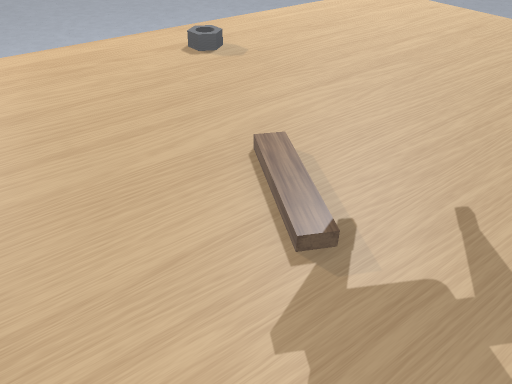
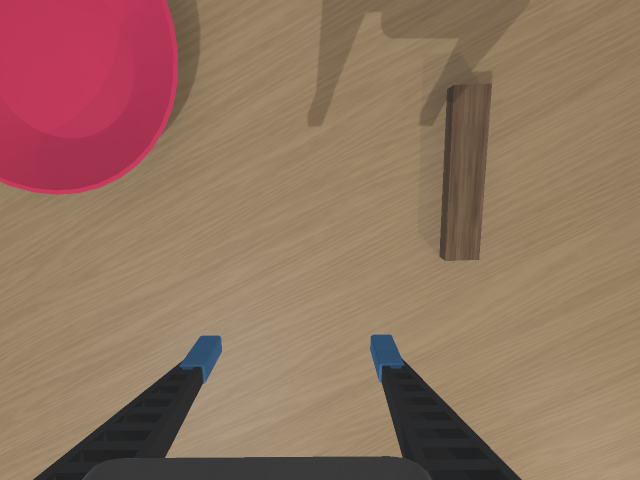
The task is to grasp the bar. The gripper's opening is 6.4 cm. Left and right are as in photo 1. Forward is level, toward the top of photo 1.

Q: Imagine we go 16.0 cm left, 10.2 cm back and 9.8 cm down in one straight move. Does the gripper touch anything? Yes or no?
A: No
